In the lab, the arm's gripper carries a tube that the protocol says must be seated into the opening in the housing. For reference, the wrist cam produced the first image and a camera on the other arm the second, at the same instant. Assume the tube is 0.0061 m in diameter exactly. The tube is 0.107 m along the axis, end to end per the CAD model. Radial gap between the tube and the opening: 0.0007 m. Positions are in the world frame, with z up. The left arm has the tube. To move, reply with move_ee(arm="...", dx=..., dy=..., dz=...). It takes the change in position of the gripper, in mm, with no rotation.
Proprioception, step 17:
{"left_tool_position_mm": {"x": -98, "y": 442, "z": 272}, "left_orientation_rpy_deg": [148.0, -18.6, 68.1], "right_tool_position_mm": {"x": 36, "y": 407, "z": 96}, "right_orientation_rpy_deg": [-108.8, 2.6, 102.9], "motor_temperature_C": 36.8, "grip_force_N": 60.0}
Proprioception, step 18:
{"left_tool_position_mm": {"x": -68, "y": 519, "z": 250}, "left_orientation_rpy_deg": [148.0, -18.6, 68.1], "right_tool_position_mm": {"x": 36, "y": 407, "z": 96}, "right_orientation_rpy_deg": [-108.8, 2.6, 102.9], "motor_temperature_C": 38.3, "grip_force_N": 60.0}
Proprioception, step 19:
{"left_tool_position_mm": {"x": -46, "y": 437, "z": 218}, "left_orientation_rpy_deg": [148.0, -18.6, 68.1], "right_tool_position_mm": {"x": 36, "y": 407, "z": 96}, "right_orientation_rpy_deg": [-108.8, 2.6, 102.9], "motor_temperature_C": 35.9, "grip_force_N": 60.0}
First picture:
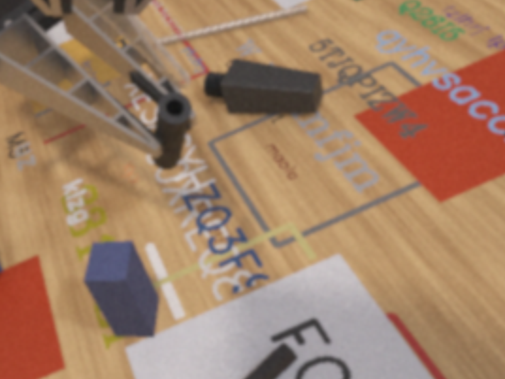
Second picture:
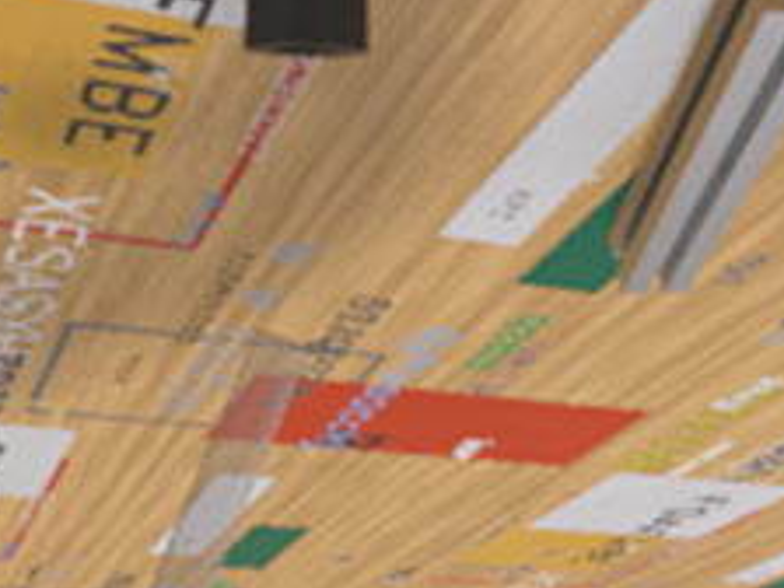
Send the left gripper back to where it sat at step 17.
move_ee(arm="left", dx=-52, dy=5, dz=54)
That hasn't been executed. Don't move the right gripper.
move_ee(arm="right", dx=0, dy=0, dz=0)
